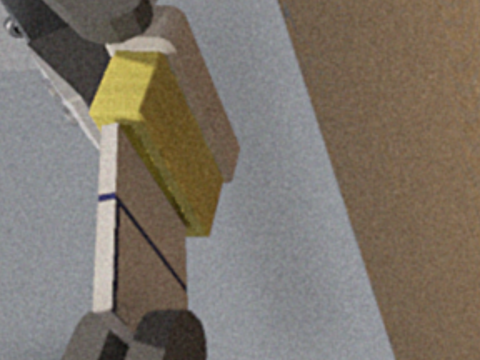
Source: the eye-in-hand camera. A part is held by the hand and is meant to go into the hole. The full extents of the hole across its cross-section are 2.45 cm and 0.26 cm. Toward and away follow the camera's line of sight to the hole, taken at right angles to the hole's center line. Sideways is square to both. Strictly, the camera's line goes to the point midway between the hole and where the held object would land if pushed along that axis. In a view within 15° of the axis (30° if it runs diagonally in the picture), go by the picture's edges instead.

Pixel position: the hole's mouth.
(156, 184)

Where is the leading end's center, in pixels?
(148, 181)

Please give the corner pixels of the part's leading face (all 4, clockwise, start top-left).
(101, 125), (117, 122), (185, 226), (173, 229)

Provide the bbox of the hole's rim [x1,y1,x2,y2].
[111, 126, 192, 230]

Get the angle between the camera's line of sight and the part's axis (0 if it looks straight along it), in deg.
47°

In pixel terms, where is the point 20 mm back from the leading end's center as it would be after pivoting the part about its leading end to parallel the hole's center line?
(113, 286)

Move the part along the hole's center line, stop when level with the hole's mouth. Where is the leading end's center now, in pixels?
(150, 174)

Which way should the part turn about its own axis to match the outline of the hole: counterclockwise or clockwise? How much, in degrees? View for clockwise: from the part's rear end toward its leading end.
Clockwise, 1°

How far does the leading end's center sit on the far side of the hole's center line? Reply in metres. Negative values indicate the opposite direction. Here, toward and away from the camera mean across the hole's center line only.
-0.002

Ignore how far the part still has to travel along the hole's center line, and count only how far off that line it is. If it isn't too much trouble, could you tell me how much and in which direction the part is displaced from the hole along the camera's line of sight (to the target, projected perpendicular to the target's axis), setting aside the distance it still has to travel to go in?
2 mm toward the camera

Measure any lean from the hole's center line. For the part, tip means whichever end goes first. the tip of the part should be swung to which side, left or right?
right

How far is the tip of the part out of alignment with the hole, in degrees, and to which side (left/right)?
12 degrees, left
